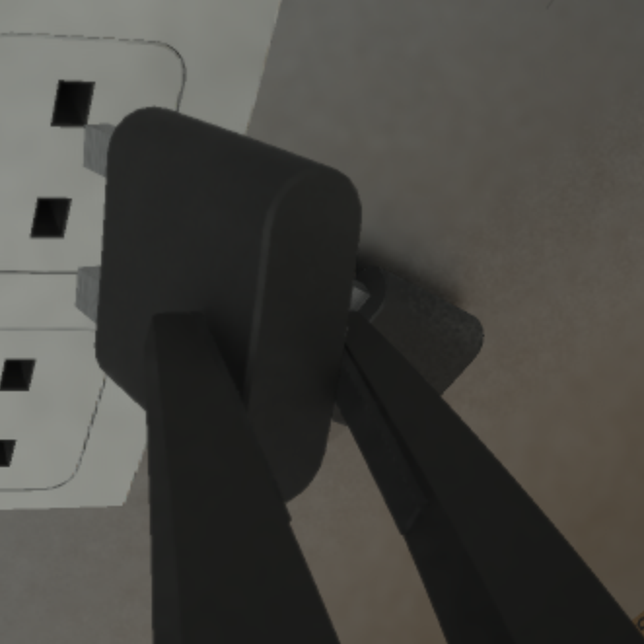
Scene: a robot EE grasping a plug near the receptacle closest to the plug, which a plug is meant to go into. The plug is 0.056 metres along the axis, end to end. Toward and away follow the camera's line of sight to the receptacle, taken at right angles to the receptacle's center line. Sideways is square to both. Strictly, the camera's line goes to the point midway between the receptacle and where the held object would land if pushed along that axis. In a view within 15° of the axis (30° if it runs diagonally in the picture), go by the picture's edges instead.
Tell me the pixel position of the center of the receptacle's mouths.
(61, 163)
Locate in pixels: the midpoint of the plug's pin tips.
(91, 215)
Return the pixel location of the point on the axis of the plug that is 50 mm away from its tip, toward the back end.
(271, 330)
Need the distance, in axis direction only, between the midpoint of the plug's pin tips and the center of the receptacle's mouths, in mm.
16.6 mm
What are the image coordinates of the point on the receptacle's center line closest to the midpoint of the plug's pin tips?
(85, 220)
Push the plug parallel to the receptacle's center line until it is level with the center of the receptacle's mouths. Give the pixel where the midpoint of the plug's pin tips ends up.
(66, 158)
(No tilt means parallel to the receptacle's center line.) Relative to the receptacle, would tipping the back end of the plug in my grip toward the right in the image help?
No
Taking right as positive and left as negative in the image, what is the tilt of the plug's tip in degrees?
-16°
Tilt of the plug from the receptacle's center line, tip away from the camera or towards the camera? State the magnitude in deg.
Away, 14 degrees
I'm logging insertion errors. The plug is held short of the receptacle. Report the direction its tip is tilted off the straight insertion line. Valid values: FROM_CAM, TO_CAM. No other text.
FROM_CAM
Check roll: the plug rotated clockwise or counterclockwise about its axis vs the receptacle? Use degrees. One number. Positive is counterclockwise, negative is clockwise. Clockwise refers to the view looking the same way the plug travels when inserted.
1
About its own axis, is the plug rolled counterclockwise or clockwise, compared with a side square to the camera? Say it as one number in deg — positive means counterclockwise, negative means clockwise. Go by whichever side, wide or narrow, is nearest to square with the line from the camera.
31
